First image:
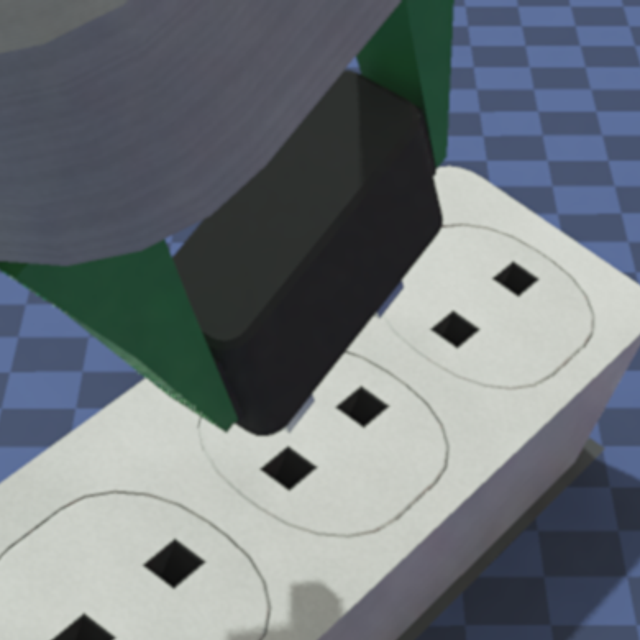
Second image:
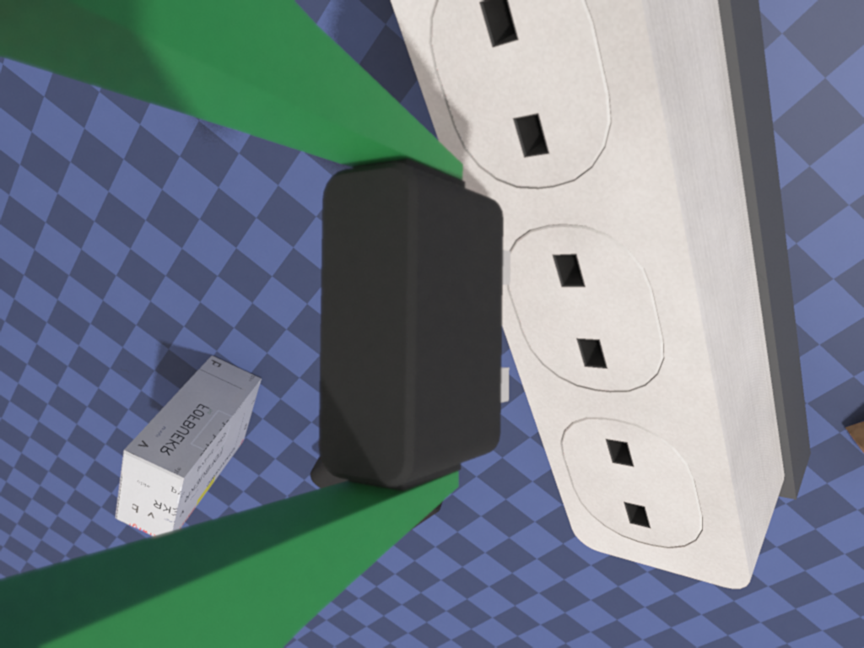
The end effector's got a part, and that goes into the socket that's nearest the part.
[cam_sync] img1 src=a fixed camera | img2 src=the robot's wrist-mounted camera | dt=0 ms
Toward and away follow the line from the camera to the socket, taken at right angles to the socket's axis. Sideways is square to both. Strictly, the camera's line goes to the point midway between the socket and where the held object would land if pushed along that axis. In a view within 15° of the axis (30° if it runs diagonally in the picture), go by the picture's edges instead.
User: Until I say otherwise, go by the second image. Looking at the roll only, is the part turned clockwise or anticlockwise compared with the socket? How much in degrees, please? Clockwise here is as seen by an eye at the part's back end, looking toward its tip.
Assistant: clockwise, 1 degree
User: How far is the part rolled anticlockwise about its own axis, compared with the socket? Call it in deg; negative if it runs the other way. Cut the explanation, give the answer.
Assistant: -1
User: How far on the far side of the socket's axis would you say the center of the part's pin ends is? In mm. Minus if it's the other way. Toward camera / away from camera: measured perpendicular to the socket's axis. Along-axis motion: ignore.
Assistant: -8.9
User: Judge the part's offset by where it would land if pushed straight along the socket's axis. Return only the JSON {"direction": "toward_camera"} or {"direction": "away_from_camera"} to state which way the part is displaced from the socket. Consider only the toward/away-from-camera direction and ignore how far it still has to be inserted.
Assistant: {"direction": "toward_camera"}
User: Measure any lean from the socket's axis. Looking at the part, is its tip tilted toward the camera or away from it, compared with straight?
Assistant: away
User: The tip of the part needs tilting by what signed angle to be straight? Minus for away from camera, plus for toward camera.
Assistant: +31°
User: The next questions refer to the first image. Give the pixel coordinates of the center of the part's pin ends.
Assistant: (337, 355)
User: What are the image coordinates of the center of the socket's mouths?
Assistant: (326, 436)
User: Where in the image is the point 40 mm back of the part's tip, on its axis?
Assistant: (289, 216)
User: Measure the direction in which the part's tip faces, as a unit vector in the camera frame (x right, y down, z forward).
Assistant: [0.15, 0.43, 0.89]
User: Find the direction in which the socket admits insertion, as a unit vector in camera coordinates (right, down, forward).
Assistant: [-0.32, 0.70, 0.64]
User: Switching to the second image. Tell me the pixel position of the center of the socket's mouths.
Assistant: (580, 313)
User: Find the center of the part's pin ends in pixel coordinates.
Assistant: (501, 326)
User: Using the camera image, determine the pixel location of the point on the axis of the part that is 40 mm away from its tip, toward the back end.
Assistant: (378, 324)
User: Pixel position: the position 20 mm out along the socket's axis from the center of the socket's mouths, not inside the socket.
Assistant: (539, 365)
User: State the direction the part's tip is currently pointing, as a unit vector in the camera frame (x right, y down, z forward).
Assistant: [0.52, 0.01, 0.85]
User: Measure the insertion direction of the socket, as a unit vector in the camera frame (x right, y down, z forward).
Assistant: [0.56, -0.54, 0.62]
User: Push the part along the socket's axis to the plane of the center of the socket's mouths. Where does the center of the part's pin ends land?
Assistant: (562, 258)
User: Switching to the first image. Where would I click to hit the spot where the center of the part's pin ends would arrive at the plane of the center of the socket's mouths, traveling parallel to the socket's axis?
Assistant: (281, 479)
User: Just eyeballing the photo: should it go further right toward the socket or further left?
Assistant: It should go further right.
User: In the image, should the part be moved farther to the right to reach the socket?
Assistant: Yes
